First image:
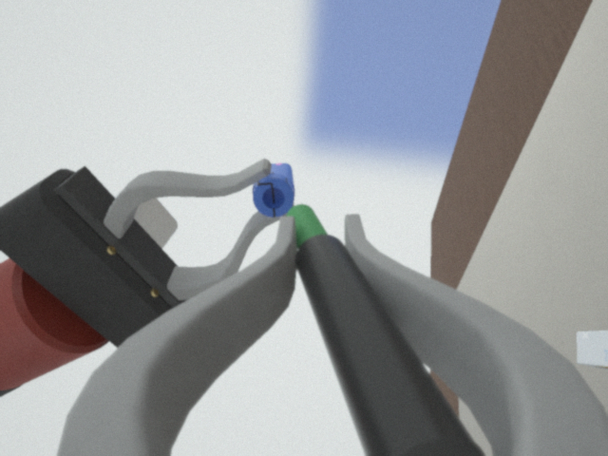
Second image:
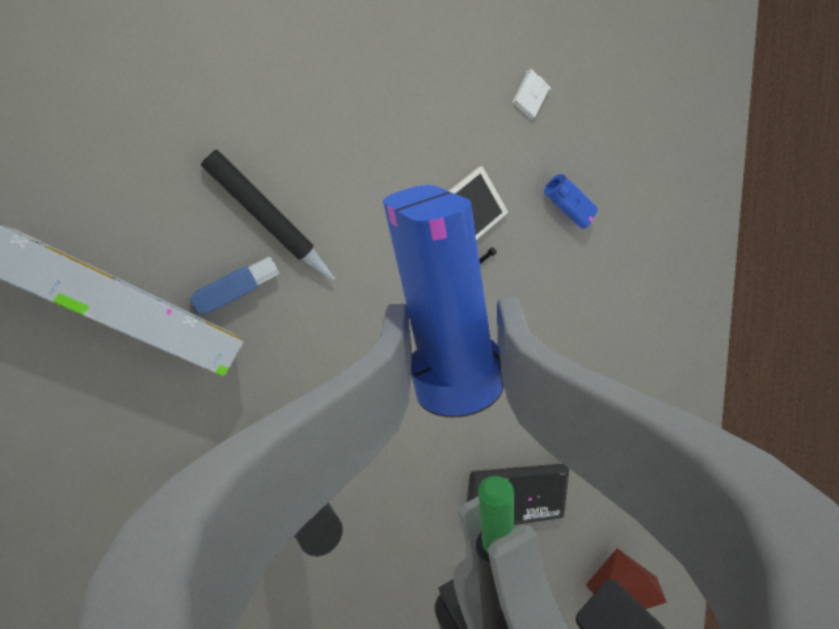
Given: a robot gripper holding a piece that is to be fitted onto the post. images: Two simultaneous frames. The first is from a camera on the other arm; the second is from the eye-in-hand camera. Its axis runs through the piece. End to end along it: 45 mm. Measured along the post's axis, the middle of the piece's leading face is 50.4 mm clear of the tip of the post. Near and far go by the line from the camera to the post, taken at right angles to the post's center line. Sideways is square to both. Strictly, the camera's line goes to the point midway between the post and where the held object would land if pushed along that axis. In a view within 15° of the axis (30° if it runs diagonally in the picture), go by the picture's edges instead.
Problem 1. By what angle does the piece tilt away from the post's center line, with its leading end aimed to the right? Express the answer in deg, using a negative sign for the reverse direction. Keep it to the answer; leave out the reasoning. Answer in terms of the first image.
-7
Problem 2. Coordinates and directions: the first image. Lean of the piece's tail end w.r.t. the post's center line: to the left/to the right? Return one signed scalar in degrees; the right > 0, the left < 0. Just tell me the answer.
7
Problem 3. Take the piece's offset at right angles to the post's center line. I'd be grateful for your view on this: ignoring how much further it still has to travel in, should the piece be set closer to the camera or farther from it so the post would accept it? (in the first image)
closer
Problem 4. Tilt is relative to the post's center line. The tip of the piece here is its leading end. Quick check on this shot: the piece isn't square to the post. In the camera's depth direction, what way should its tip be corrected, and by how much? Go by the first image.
Away from the camera, 3°
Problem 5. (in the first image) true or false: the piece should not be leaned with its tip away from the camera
false
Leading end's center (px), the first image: (273, 198)
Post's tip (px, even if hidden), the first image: (299, 215)
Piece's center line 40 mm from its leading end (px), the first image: (274, 175)
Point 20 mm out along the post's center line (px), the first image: (290, 197)
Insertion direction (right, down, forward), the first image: [0.19, 0.38, -0.90]
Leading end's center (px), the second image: (459, 388)
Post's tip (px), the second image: (495, 487)
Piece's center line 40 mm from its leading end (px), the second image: (429, 226)
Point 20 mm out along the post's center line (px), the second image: (493, 443)
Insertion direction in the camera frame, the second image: [0.12, 0.81, 0.58]
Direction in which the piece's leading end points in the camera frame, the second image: [0.19, 0.86, 0.48]
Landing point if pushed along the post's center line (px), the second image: (471, 514)
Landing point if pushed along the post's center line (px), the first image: (290, 243)
